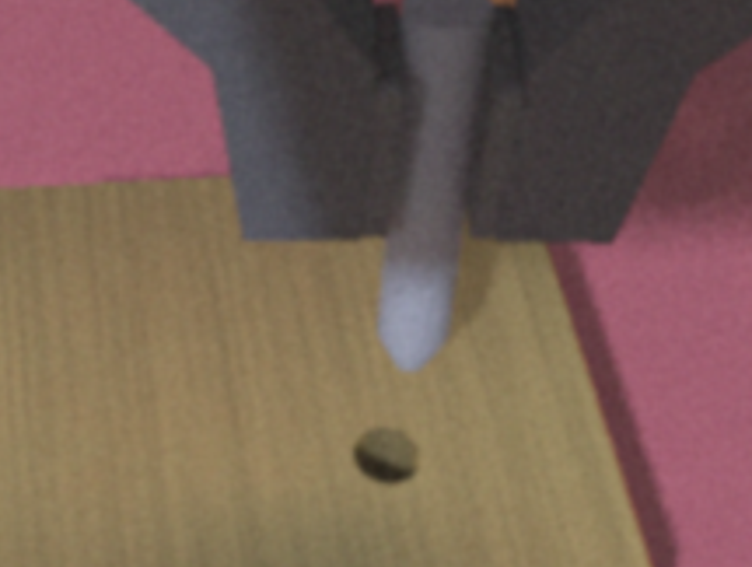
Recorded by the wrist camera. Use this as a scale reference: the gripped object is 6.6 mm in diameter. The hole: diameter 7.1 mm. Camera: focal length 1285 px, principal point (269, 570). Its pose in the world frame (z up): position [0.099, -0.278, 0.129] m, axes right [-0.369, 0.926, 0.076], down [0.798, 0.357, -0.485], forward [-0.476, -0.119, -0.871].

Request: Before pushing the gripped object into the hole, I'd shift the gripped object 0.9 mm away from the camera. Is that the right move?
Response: No. That move goes the wrong way. Swing the gripped object's back end 7° right and 6° towards the camera, pivoting on its tip. Move the gripped object 0.9 mm towards the camera. Then push it straight in.

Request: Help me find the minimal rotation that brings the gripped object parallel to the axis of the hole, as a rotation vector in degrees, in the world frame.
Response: [-8, 6, 0]

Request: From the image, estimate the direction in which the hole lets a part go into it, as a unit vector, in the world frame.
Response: [0.00, 0.00, -1.00]

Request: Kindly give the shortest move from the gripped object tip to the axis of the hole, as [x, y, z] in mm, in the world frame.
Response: [0.9, 0.4, 0.0]
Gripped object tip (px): (410, 361)
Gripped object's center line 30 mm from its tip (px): (440, 70)
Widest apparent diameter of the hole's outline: 69 px
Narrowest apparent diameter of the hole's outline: 56 px
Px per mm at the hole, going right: 9.7
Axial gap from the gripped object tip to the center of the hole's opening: 14.4 mm
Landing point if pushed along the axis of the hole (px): (386, 448)
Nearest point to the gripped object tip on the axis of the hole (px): (411, 369)
